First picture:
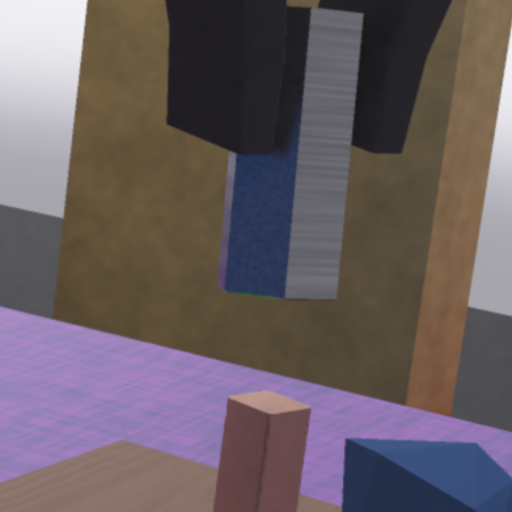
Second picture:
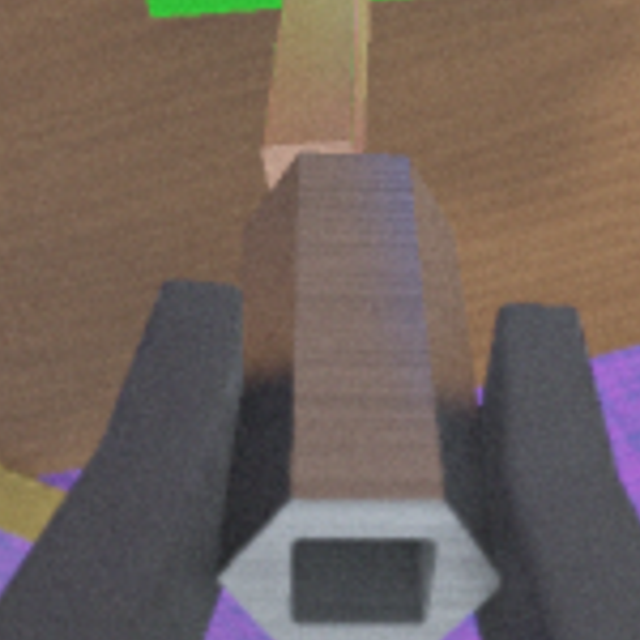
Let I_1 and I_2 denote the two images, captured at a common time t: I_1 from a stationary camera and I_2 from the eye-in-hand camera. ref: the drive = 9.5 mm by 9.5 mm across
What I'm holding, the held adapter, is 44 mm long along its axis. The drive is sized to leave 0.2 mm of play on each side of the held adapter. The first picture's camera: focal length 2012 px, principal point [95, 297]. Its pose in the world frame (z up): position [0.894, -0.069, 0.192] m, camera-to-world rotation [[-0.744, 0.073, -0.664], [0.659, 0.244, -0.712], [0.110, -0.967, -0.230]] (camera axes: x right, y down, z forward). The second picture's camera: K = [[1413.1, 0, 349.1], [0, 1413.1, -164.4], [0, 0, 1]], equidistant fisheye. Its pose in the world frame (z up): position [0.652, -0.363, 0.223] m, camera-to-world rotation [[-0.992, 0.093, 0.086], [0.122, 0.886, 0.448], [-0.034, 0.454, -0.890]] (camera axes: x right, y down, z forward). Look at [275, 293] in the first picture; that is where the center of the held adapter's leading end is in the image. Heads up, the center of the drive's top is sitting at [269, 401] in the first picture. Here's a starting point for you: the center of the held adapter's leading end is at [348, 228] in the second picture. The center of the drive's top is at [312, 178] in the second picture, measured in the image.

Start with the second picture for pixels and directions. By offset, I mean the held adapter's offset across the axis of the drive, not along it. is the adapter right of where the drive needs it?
yes

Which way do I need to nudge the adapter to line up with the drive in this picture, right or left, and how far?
Left, 4.0 mm

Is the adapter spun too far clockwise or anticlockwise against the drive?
clockwise

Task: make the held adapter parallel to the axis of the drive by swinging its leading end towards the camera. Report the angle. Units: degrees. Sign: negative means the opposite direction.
7.4

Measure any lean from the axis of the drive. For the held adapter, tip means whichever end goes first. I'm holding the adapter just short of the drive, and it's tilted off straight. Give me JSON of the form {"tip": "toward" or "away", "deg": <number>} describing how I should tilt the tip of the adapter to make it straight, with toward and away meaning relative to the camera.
{"tip": "toward", "deg": 7.4}

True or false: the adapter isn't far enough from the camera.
True
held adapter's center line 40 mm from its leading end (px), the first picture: [299, 33]
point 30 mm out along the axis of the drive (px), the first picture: [295, 209]
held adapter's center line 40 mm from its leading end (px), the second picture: [360, 546]
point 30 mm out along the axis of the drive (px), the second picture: [294, 393]
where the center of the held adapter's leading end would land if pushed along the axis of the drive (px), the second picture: [353, 128]
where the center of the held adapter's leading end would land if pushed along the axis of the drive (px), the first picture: [263, 387]
